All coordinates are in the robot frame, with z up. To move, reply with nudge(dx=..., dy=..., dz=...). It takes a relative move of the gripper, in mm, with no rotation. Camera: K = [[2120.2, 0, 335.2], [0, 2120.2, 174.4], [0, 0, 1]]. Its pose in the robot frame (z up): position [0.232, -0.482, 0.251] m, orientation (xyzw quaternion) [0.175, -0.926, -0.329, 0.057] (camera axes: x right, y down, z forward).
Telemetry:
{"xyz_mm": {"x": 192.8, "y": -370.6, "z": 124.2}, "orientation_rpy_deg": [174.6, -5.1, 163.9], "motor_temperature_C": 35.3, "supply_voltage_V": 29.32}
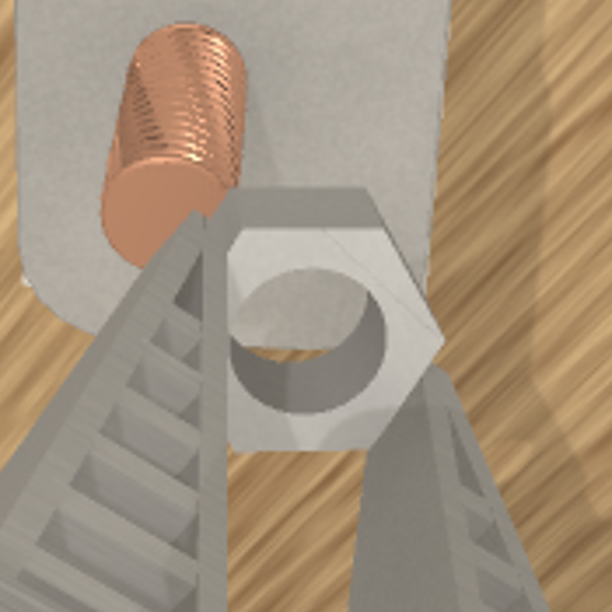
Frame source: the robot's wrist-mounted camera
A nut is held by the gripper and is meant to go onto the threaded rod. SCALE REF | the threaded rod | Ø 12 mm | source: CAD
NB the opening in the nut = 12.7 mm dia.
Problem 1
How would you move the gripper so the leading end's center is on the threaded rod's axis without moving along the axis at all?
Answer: nudge(dx=11.5, dy=0.2, dz=-0.7)
